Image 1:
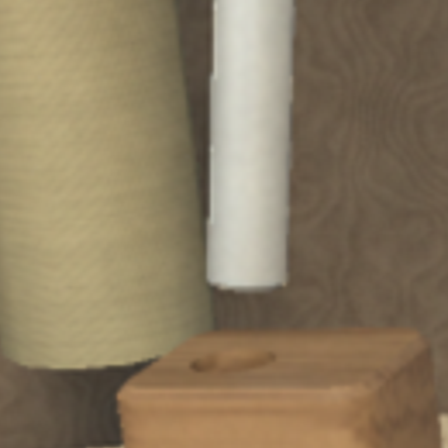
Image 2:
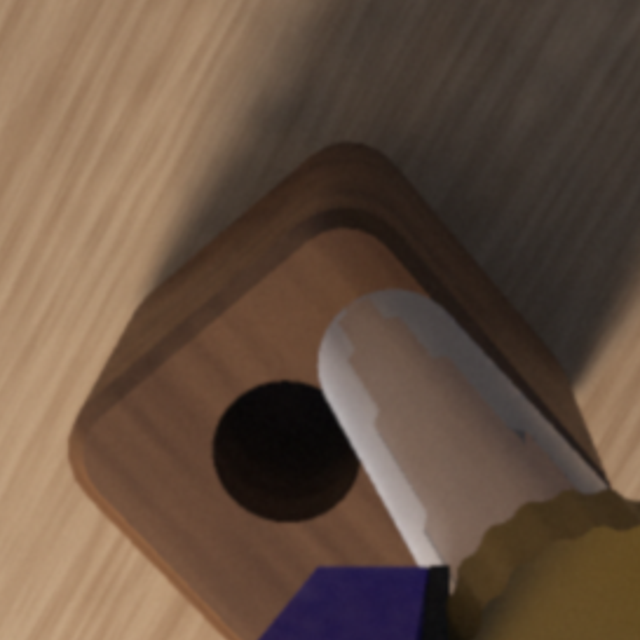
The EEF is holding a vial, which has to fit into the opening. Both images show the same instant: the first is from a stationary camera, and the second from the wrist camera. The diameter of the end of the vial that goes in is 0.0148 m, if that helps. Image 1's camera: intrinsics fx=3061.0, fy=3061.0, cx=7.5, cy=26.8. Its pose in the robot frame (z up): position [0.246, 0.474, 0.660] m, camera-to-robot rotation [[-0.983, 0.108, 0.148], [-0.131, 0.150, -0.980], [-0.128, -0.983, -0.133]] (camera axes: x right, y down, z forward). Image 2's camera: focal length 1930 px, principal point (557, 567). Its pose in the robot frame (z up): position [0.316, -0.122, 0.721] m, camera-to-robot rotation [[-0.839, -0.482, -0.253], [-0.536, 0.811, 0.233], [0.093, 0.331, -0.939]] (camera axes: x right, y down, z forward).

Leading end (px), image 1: (247, 285)
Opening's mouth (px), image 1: (233, 361)
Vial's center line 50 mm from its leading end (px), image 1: (254, 18)
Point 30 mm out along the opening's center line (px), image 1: (213, 200)
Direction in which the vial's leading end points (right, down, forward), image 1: [-0.02, 1.00, 0.08]
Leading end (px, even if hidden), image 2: (390, 360)
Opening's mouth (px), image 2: (287, 452)
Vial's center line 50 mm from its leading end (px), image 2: (500, 513)
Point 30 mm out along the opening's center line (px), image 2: (274, 542)
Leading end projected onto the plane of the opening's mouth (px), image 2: (389, 338)
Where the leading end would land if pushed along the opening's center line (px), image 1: (253, 337)

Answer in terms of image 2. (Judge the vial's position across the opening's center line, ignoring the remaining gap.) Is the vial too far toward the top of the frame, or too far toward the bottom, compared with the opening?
Too far toward the top

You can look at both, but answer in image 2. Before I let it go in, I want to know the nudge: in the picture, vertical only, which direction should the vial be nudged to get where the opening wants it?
Down

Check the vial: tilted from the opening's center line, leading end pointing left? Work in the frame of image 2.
Yes

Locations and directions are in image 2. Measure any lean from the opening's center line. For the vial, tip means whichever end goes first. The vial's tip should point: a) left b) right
b

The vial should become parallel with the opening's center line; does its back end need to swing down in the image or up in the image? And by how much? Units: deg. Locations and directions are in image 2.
Up, 1°

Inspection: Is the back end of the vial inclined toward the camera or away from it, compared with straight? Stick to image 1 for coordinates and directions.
The back end is inclined 4° away from the camera.
